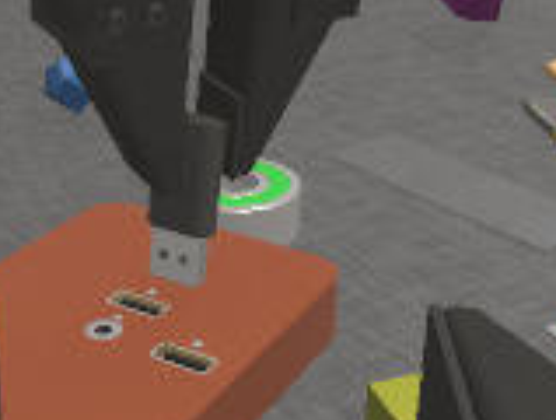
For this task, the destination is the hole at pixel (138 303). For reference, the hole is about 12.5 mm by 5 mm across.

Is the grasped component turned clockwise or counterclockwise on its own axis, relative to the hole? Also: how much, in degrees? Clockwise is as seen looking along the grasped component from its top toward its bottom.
Unclear from this view: somewhere between 20.0° clockwise and 9.0° counterclockwise. A closer look or another angle would help.
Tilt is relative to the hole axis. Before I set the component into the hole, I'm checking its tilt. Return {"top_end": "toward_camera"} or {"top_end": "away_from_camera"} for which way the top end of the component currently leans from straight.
{"top_end": "away_from_camera"}
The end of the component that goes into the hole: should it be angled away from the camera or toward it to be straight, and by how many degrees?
Away from the camera, 6.2°
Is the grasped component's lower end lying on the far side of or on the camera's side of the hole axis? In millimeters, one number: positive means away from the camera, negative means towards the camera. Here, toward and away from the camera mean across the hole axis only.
5.7
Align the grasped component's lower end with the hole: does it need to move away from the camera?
no
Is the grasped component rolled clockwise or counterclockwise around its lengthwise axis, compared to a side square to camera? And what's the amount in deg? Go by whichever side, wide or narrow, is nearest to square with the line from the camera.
Hard to tell from this view: probably between 35.0° clockwise and 5.0° clockwise. A closer look or another angle would help.
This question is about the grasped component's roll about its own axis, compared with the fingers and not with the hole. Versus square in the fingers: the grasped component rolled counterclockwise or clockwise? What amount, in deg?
Hard to tell from this view: probably between 14.0° counterclockwise and 43.0° counterclockwise. A closer look or another angle would help.
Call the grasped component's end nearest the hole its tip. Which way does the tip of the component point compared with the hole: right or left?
Left
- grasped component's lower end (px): (176, 278)
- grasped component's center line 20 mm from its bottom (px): (184, 193)
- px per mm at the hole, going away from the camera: 2.4
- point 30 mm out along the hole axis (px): (134, 178)
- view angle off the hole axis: 59.2°
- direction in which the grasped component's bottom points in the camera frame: [-0.10, 0.95, 0.29]
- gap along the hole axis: 2.9 mm
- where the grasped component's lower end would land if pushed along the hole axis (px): (176, 289)
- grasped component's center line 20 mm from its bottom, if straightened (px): (175, 196)
